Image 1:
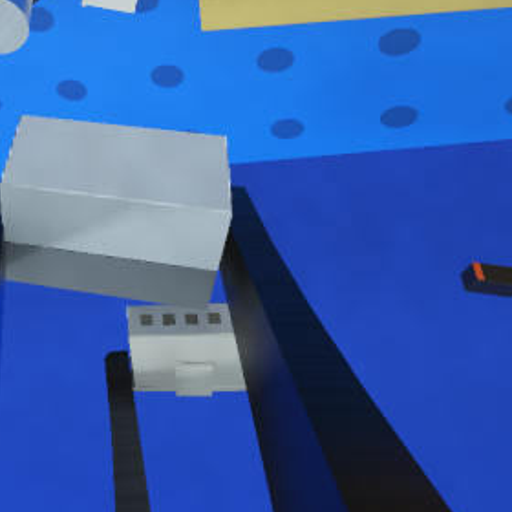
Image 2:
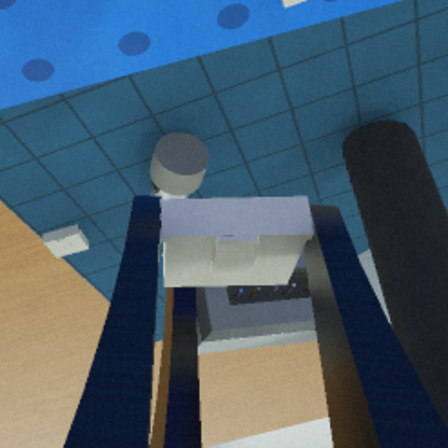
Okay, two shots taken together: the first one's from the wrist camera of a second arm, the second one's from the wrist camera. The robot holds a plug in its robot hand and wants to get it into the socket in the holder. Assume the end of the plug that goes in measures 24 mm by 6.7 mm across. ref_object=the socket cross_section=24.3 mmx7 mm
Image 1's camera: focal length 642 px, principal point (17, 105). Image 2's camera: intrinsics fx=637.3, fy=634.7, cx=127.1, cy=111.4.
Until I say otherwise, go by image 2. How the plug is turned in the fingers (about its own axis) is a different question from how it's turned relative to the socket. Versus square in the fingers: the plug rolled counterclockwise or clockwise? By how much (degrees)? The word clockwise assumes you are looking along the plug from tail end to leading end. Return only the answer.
5° counterclockwise

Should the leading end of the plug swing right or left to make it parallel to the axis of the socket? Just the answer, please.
Left

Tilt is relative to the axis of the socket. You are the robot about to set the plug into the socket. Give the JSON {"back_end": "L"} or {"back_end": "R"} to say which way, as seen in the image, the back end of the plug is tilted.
{"back_end": "L"}

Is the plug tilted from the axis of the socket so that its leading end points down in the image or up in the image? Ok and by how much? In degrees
4° down

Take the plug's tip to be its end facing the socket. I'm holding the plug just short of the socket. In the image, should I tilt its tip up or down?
Up

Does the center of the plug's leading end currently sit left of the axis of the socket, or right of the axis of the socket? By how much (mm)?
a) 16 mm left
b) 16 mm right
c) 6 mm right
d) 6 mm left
a

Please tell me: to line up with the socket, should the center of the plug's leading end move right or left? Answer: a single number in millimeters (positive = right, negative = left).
16

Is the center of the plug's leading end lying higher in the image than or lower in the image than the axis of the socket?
Lower

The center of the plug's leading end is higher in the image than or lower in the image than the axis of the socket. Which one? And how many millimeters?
2 mm lower

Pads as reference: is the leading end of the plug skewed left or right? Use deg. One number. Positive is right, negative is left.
0

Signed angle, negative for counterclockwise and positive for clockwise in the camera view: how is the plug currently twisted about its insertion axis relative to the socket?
7°

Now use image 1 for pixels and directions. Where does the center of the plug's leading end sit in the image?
(191, 318)

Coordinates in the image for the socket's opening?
(108, 255)

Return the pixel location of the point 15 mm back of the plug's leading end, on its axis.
(191, 356)

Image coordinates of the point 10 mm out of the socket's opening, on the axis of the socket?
(105, 288)

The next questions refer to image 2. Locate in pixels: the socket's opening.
(278, 284)

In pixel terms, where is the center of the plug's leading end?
(223, 270)

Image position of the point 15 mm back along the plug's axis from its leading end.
(231, 237)

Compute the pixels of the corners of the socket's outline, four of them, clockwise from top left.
(223, 274), (324, 264), (333, 295), (229, 305)

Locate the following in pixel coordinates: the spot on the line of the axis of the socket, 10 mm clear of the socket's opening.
(293, 270)

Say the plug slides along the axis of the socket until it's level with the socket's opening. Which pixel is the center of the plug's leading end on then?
(207, 292)

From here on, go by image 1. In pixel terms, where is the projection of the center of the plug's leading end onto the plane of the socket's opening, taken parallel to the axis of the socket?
(203, 269)

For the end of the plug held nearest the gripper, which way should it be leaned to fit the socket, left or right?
left

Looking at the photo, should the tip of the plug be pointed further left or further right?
It should be pointed further right.
